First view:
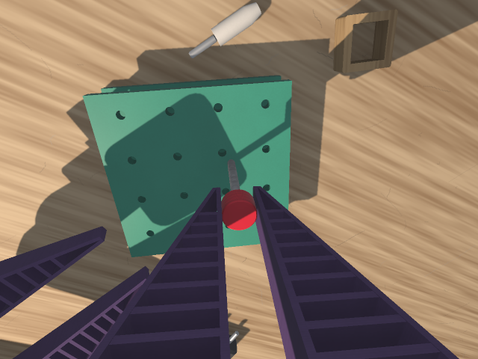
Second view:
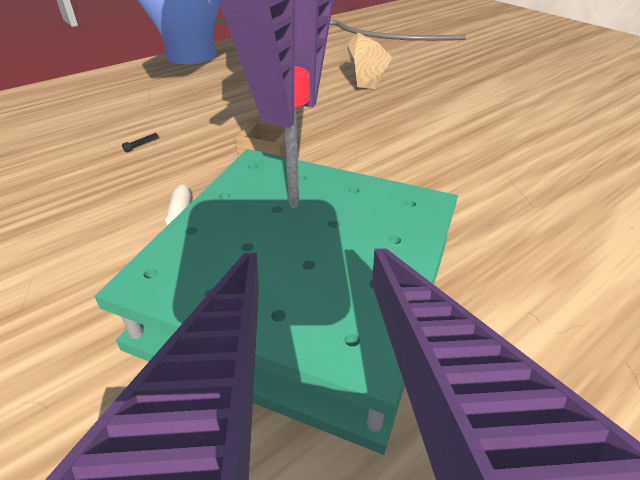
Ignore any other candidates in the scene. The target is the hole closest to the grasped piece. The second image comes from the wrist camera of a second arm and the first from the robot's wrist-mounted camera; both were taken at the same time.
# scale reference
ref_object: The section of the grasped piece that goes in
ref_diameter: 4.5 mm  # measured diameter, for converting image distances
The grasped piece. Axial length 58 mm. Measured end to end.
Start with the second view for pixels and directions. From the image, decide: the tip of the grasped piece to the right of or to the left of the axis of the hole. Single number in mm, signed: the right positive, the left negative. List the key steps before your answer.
Leading end at [294, 206], hole at [277, 209]
Gap along the axis ≈ 0.1 mm
Pushed straight in, it lands at [294, 206]
Its miss has a component of 17.1 px to the right
Scale that way ≈ 2.32 px/mm
Offset = 17.1 / 2.32 = 7.4 mm
Answer: 7.4
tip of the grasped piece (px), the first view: [230, 161]
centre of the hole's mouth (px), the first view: [222, 152]
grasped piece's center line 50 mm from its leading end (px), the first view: [237, 205]
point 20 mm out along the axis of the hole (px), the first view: [223, 166]
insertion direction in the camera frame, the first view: [-0.09, -0.44, 0.89]
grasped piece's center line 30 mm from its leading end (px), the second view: [291, 144]
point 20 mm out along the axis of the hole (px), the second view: [274, 169]
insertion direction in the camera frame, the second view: [0.00, 0.75, 0.66]
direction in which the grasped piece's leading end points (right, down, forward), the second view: [0.00, 0.75, 0.66]
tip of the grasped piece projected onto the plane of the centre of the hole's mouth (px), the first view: [230, 161]
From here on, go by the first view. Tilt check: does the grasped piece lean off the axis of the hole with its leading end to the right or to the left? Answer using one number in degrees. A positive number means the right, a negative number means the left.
0
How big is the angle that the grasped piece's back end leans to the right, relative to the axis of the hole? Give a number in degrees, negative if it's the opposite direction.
0
